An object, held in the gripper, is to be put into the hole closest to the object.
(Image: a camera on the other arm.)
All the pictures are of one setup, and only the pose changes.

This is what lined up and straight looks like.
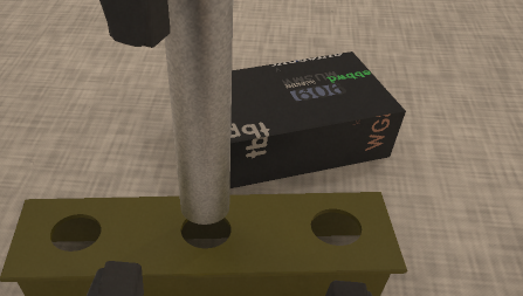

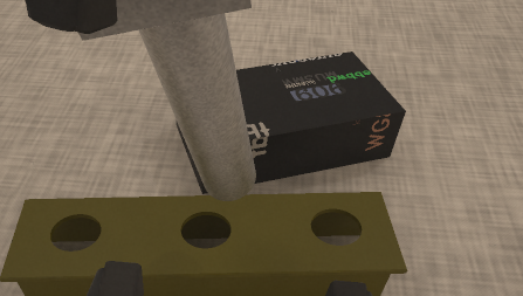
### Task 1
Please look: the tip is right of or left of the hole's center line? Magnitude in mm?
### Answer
right, 7.3 mm
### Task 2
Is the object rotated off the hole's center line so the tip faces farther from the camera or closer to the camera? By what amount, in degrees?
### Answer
farther, 20 degrees
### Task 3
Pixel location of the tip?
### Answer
(229, 177)
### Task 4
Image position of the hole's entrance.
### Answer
(206, 229)
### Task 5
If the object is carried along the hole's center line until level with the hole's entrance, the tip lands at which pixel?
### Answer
(228, 234)

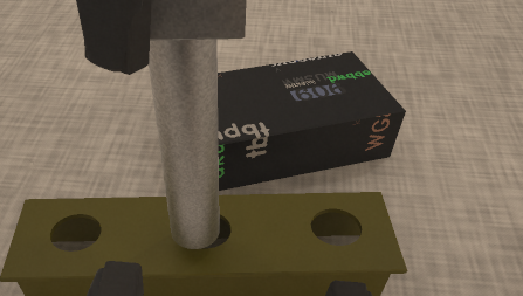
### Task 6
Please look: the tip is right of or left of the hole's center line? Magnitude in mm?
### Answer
left, 3.5 mm
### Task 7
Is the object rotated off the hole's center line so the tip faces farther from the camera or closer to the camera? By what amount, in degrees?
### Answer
farther, 1 degree
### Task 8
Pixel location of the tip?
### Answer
(195, 230)
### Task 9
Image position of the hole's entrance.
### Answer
(206, 229)
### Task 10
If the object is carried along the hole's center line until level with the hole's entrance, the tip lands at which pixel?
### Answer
(195, 240)
